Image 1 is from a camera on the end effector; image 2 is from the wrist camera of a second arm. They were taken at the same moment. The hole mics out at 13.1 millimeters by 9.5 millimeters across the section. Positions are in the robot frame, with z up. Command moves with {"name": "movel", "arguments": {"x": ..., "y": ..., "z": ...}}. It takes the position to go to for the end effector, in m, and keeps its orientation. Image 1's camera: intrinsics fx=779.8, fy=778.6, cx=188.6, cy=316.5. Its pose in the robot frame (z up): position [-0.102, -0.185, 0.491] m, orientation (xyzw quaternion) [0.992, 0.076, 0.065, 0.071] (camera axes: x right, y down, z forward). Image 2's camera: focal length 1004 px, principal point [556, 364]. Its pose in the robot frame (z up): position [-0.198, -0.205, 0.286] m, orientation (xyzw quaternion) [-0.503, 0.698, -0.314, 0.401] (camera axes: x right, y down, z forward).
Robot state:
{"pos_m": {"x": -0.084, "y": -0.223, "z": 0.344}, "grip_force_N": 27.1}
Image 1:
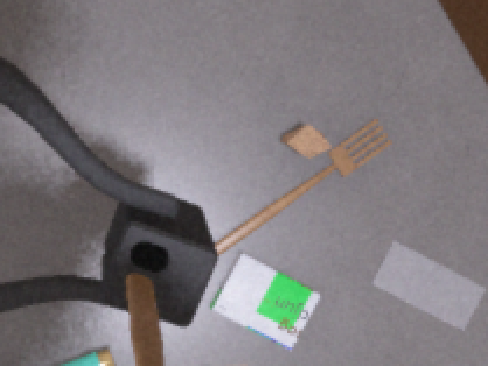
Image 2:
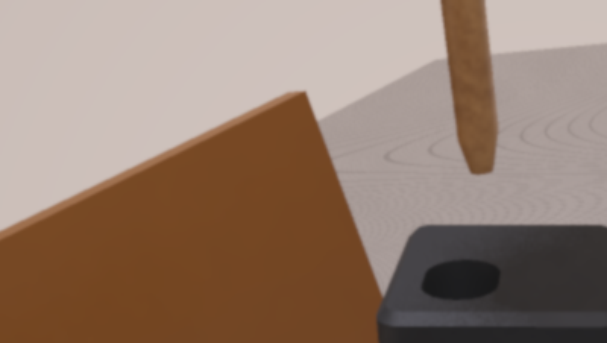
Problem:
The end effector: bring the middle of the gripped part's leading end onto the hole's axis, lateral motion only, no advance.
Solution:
{"name": "movel", "arguments": {"x": -0.081, "y": -0.220, "z": 0.345}}
